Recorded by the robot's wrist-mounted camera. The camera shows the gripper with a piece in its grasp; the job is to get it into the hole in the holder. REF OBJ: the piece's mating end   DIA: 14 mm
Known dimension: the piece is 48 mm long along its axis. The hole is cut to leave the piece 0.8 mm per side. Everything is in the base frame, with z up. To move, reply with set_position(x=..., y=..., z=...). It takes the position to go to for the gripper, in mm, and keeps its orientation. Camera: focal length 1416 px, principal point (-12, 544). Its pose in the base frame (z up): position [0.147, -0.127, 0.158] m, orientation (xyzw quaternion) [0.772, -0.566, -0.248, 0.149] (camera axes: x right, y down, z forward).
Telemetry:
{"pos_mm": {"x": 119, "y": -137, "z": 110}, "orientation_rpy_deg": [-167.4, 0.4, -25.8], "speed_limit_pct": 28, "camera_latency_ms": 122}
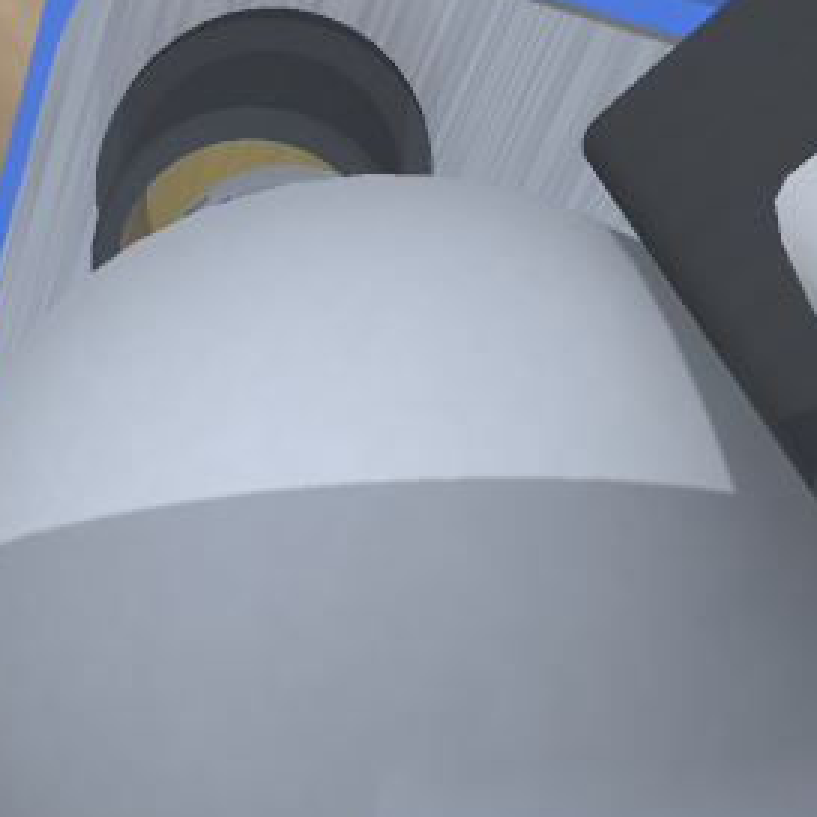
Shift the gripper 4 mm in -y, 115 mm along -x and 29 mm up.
set_position(x=4, y=-141, z=139)

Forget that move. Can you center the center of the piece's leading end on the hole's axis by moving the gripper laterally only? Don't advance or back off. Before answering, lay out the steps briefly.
Now at {"x": 119, "y": -137, "z": 110}
Move by {"x": -3, "y": 1, "z": 0}
x: 119 - 3 = 116
y: -137 + 1 = -136
z: 110 + 0 = 110
Final answer: set_position(x=116, y=-136, z=110)
